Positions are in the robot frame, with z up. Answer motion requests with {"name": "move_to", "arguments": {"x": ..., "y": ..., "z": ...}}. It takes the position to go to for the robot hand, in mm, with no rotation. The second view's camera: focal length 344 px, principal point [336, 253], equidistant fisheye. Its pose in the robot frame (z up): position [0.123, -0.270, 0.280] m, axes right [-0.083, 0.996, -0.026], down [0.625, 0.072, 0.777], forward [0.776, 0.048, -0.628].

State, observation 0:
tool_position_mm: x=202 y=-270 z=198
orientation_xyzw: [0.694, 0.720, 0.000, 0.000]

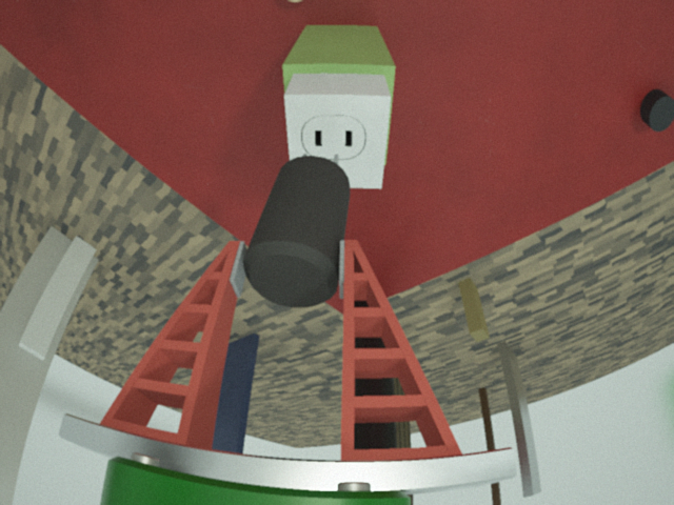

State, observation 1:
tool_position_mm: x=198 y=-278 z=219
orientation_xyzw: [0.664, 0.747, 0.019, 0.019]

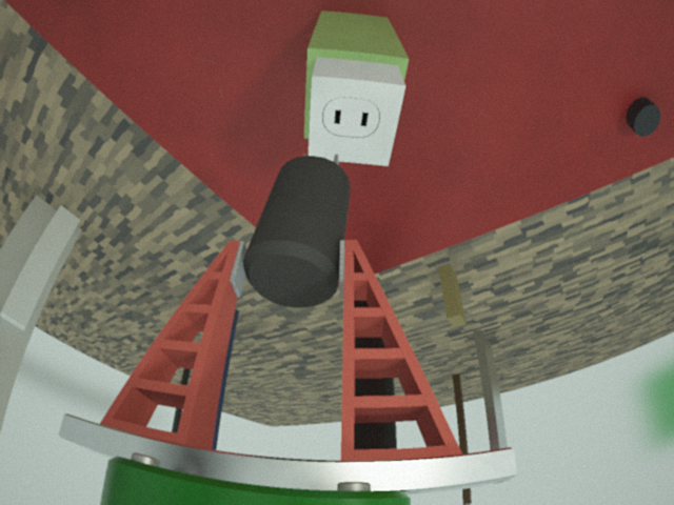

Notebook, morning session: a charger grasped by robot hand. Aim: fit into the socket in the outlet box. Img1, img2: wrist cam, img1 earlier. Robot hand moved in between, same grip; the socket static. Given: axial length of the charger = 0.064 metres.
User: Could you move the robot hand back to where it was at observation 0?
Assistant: {"name": "move_to", "arguments": {"x": 202, "y": -270, "z": 198}}
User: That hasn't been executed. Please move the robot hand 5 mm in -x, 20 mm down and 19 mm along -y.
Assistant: {"name": "move_to", "arguments": {"x": 193, "y": -297, "z": 199}}
